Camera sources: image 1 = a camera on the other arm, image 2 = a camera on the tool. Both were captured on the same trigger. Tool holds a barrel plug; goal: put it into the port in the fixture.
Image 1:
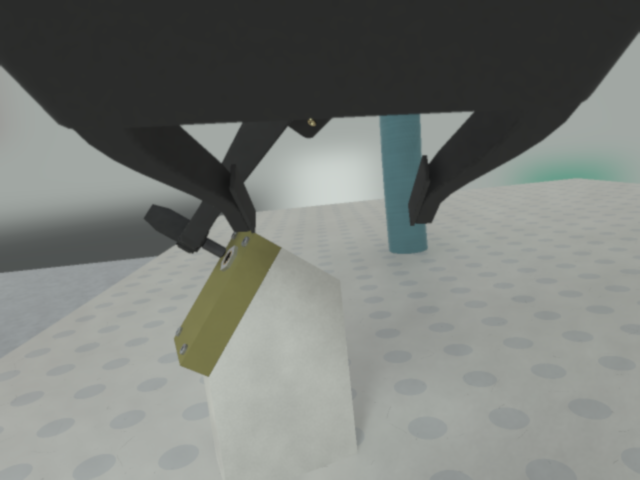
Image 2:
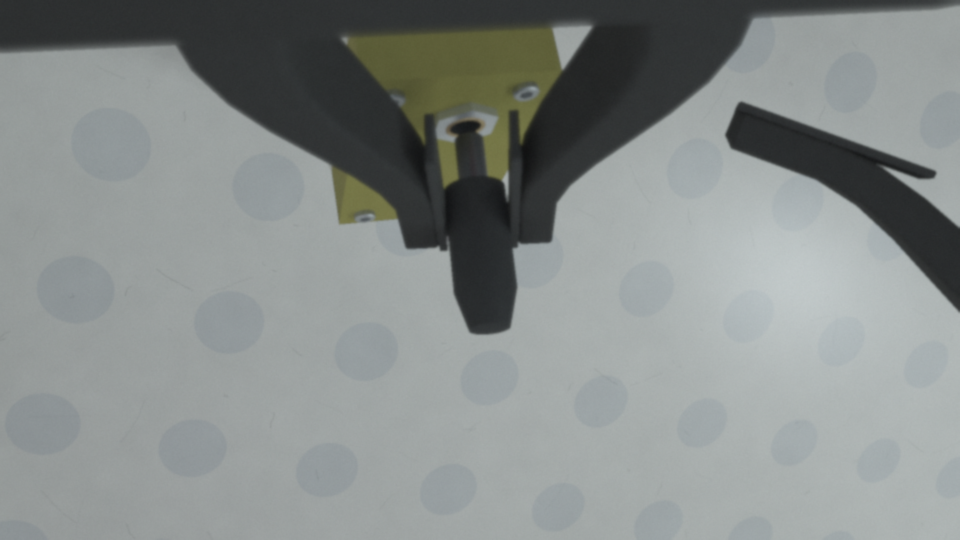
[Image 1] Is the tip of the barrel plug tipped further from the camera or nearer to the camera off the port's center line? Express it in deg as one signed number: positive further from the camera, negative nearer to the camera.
-4.6
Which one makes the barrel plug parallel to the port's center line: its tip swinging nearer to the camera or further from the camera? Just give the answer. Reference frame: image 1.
further
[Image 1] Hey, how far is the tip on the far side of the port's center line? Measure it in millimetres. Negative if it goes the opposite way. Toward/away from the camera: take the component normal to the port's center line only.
0.0
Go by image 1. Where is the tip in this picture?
(224, 253)
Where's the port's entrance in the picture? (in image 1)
(227, 257)
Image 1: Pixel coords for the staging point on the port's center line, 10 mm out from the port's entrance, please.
(208, 247)
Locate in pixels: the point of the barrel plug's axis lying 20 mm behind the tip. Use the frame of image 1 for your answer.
(184, 231)
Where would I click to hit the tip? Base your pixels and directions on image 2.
(468, 135)
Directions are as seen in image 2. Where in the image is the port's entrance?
(465, 127)
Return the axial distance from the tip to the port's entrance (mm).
2.2
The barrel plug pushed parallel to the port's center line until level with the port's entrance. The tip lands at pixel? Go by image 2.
(466, 125)
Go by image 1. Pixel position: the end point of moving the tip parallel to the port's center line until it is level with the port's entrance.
(228, 255)
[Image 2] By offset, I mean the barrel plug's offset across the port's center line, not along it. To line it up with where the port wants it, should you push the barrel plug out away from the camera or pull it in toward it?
Push out
